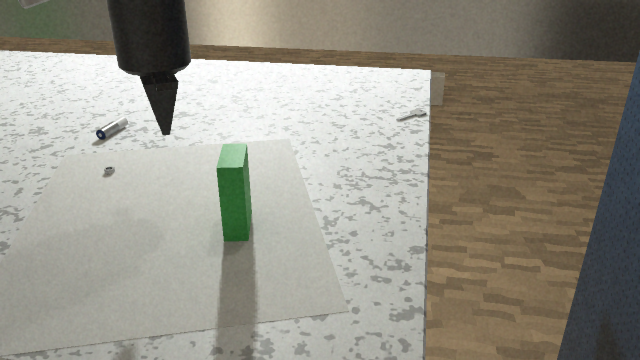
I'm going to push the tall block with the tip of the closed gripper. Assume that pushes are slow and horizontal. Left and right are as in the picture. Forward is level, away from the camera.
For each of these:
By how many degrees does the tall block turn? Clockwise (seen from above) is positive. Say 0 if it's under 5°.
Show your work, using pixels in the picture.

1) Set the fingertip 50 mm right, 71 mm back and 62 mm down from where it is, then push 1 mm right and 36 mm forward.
Center of mass: (235, 191)
Path: (214, 238) to (222, 215)
Looking along the push, its line passes 9 mm left of the center of mass.
Pushing on the left turns it clockwise.
Answer: 28
